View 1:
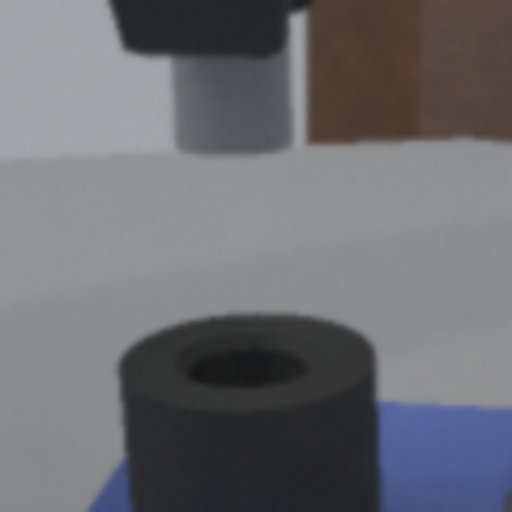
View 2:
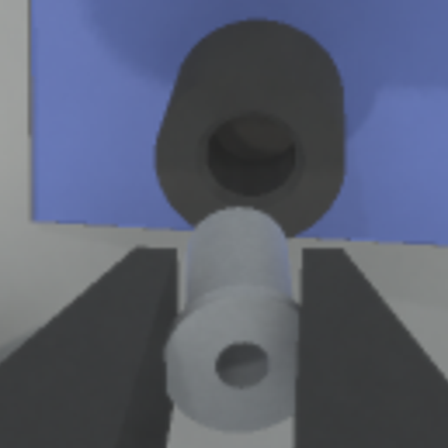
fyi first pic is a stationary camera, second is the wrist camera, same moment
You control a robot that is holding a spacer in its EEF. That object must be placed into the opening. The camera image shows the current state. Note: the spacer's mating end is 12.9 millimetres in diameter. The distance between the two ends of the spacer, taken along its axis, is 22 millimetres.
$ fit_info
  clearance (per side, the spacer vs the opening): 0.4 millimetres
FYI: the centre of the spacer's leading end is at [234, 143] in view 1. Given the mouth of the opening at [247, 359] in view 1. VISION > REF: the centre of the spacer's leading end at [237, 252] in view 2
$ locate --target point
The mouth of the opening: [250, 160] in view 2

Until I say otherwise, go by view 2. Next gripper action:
Tilt the spacer's tail end 5.9° left, pivoting on its tip. Then push it straight in.
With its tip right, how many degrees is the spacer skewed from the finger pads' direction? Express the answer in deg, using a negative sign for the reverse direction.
-6.0
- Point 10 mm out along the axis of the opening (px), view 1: [242, 275]
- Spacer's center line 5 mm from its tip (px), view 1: [232, 97]
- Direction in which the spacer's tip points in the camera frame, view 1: [0.00, 0.93, 0.36]
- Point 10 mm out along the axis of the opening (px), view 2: [245, 193]
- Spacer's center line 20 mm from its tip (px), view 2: [241, 352]
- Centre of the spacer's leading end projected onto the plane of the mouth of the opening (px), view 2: [250, 160]
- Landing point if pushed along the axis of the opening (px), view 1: [247, 359]
